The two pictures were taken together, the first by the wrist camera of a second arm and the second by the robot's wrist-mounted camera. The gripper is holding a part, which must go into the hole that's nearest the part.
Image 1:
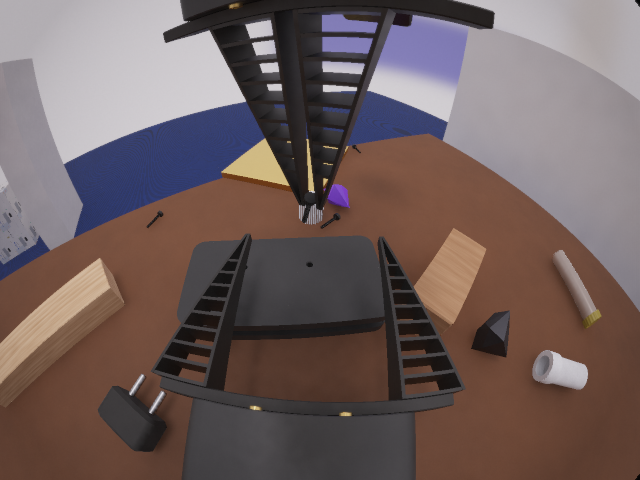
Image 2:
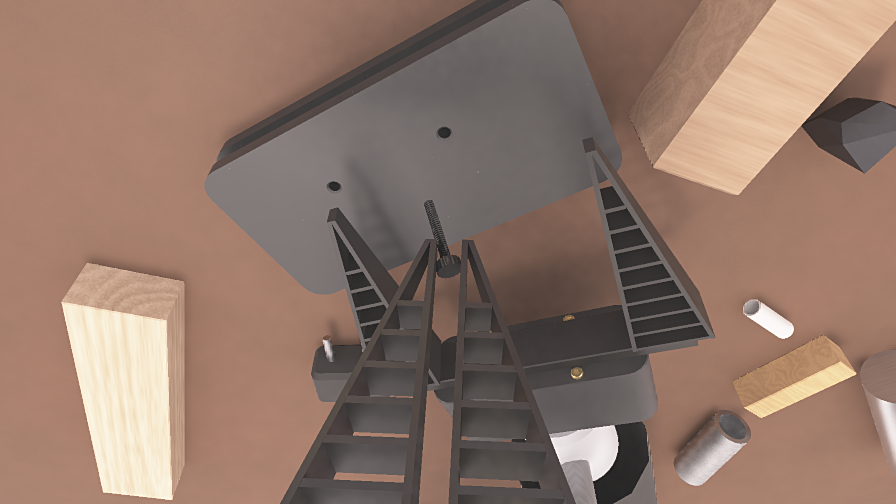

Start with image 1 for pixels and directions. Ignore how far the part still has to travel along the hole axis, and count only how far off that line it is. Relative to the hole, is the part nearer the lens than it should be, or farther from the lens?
Farther
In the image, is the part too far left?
Yes
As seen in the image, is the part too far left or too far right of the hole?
Too far left
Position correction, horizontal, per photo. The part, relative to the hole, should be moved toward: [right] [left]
Right
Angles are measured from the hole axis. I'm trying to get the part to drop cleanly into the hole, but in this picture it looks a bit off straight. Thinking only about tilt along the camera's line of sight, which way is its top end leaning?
Toward the camera
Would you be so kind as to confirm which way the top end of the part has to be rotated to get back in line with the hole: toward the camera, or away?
Away
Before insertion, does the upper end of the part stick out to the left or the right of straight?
right
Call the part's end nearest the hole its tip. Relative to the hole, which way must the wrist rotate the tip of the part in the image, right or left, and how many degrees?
Right, 8 degrees
